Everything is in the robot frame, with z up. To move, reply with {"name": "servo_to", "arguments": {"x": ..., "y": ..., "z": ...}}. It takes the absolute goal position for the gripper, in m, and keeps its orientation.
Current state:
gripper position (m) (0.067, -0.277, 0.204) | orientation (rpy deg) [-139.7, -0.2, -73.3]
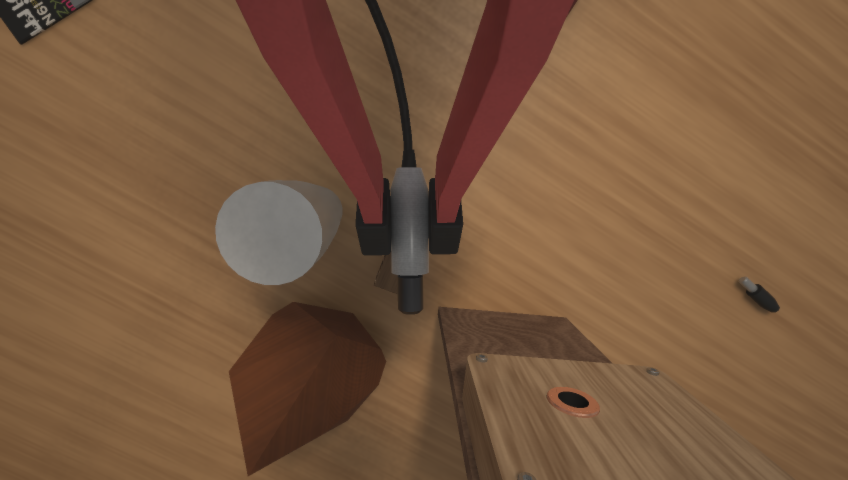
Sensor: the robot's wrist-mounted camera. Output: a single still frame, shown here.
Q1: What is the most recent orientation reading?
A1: [-139.7, -0.2, -73.3]
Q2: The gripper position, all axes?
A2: (0.067, -0.277, 0.204)
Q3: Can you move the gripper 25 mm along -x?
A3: {"name": "servo_to", "arguments": {"x": 0.042, "y": -0.277, "z": 0.204}}
